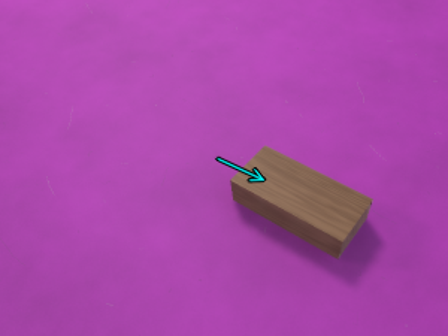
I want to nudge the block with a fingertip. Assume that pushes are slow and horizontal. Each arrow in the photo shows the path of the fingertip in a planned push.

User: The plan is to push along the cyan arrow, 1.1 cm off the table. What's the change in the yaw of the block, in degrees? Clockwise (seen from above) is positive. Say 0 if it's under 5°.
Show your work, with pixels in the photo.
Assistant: The push goes from (217, 158) to (263, 179).
In the photo, it goes mostly right.
The center of mass is at (299, 199).
The push's line passes through the center of mass.
Pushing right, through the center of mass, slides it with almost no turn.
Answer: 0
